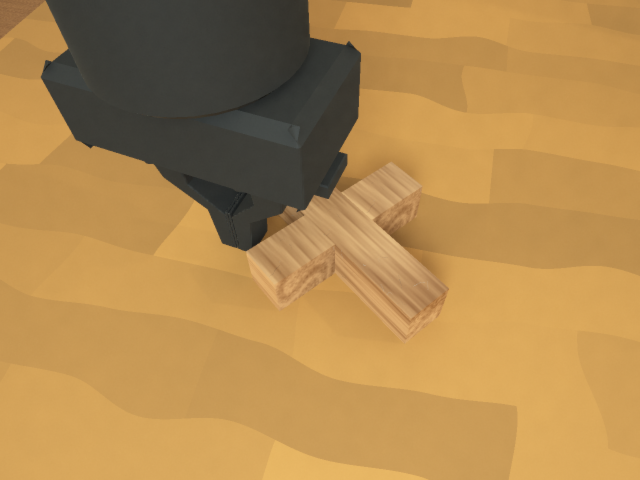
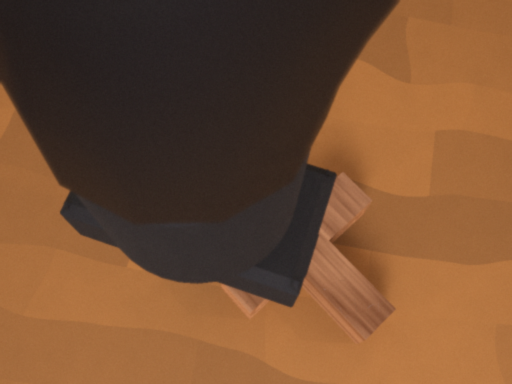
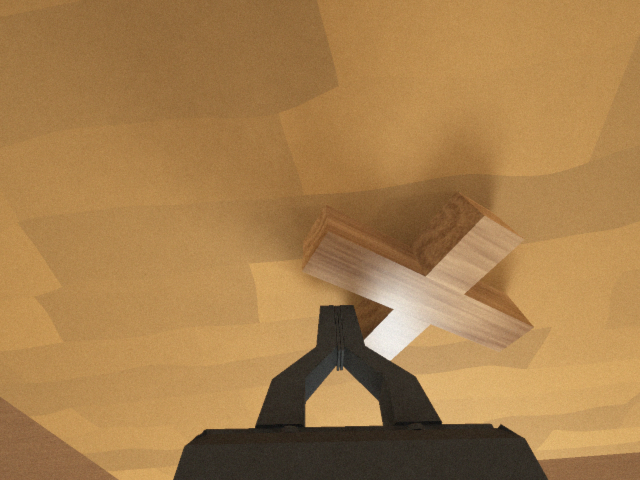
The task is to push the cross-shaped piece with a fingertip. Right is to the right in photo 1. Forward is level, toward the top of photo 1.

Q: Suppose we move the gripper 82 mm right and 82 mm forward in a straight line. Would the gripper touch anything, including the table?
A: Yes
